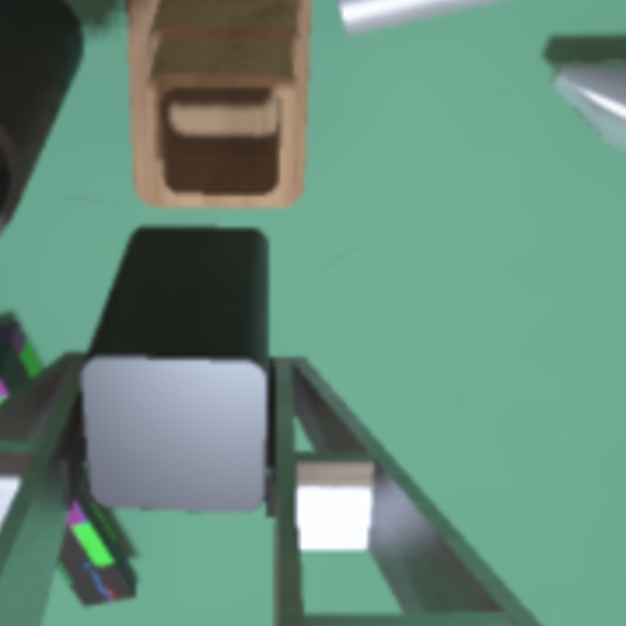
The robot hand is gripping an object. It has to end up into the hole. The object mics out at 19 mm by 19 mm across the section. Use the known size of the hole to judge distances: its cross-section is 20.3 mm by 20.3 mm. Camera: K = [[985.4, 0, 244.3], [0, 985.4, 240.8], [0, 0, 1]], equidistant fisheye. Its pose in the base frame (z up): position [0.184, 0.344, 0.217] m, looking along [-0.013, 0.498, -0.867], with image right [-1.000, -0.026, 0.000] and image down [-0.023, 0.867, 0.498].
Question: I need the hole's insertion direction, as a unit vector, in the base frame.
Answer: [0.00, 0.00, -1.00]
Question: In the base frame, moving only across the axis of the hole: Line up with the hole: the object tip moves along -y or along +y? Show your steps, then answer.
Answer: Move right ≈ 2.0 mm, along [-1.00, 0.05, 0.00]
Move farther from the camera ≈ -4.3 mm, along [0.05, 1.00, 0.00]
y: 2.0 × 0.05 + -4.3 × 1.0 = -4.2 mm
=> -y
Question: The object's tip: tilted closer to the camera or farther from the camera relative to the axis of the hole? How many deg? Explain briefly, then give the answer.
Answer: If it were straight, the object would be seen about 33° from end-on
It's seen about 24° from end-on
Its back end leans 33 - 24 = 9° closer to the camera, so its tip points farther from the camera
=> farther, 9 degrees
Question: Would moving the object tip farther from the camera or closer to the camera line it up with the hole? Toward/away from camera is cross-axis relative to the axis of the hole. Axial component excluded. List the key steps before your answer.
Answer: Tip at x=199, y=290, hole at x=221, y=142
Gap along the axis ≈ 40.2 mm
Pushed straight in, it lands at x=208, y=164
Its miss has a component of 22.9 px farther from the camera
Scale that way ≈ 5.27 px/mm
Offset = 22.9 / 5.27 = 4.3 mm
=> closer
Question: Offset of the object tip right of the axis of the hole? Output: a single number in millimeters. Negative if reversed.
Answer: -2.0
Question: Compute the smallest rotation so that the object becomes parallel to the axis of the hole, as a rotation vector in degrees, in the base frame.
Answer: [-9, -2, 0]
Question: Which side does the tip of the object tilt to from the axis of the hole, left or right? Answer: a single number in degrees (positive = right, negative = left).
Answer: 2
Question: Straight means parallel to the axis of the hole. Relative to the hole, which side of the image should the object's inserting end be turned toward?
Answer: Left
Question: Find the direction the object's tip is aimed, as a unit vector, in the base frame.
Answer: [-0.03, 0.15, -0.99]
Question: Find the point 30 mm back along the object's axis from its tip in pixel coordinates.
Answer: x=181, y=400
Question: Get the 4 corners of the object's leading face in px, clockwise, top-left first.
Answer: x=128, y=224, x=269, y=226, x=266, y=353, x=132, y=350
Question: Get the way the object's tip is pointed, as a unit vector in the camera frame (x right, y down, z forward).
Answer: [0.02, -0.36, 0.93]
